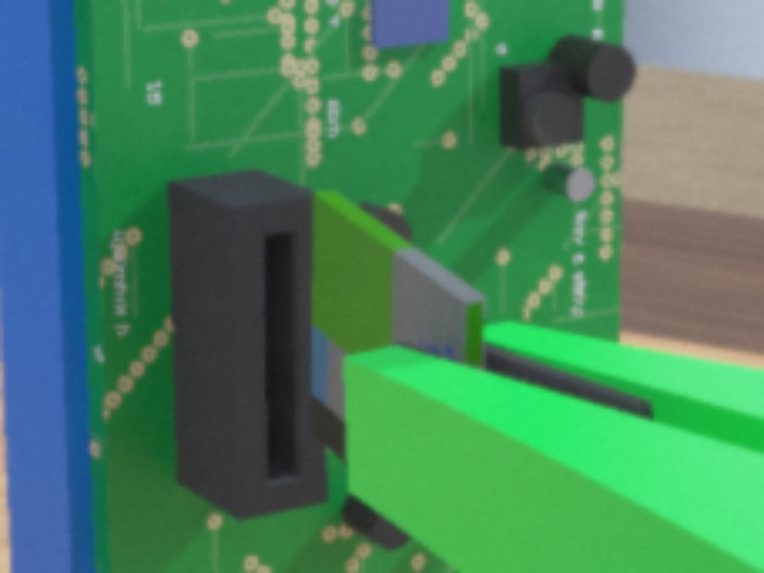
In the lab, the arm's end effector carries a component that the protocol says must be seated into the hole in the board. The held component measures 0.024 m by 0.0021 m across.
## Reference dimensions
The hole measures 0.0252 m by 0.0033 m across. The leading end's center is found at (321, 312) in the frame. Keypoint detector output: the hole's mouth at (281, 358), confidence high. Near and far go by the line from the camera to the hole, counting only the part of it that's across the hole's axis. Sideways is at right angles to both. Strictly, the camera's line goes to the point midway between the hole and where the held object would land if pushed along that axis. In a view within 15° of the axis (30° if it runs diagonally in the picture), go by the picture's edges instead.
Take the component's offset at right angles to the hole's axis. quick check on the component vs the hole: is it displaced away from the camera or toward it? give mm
toward the camera, 6.4 mm
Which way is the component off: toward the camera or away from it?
Toward the camera, 6.4 mm.
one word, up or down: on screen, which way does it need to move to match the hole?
down
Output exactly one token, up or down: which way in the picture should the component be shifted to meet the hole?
down
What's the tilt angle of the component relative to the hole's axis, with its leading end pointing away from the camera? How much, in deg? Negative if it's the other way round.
3
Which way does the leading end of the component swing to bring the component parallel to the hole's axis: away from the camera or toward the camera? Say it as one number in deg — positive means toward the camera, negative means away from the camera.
3
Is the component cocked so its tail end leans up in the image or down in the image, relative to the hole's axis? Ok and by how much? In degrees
Down, 7°
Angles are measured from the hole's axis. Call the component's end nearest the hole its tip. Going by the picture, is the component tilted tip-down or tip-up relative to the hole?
tip-up
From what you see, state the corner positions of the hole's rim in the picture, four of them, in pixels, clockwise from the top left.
(264, 237), (293, 232), (297, 476), (268, 482)
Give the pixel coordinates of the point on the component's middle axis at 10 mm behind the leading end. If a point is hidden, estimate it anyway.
(365, 347)
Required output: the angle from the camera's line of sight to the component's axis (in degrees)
30°
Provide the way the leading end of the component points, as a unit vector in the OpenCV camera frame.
[-0.45, -0.31, 0.84]
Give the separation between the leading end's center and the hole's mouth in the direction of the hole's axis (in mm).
12.7 mm
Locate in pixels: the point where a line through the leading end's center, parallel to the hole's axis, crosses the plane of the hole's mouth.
(256, 282)
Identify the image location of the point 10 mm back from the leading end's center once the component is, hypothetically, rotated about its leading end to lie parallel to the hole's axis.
(376, 337)
